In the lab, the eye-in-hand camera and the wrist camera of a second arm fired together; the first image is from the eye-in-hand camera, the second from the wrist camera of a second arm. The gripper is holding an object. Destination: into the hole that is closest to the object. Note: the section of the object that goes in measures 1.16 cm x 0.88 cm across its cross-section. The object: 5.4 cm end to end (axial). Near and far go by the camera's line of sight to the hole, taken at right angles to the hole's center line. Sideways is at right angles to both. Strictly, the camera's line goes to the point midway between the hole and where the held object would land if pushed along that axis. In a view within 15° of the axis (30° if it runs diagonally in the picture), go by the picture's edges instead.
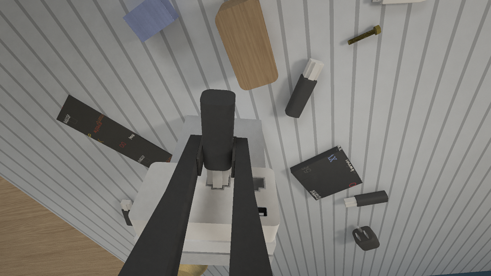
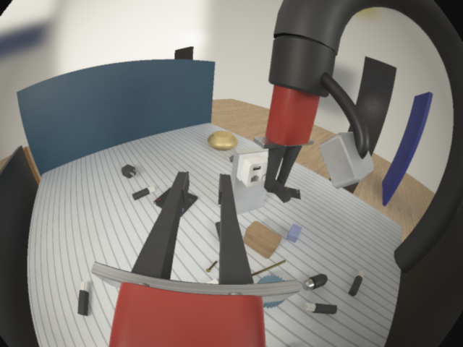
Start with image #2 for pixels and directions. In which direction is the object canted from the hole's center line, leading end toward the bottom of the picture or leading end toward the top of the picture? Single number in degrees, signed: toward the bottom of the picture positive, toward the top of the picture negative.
0
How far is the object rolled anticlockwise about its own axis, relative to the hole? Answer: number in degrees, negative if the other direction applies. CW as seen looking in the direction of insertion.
0
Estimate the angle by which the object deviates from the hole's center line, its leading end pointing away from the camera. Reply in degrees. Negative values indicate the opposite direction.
0
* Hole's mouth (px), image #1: (218, 180)
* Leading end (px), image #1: (218, 180)
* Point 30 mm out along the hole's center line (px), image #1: (218, 140)
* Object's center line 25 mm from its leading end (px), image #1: (218, 148)
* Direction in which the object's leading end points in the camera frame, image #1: [-0.07, 0.77, 0.64]
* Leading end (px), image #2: (265, 176)
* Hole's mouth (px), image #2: (265, 176)
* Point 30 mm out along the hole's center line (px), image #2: (277, 188)
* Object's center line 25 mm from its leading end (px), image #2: (275, 186)
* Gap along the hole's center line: 0 mm
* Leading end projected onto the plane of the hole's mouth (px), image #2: (265, 176)
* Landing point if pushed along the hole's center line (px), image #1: (218, 180)
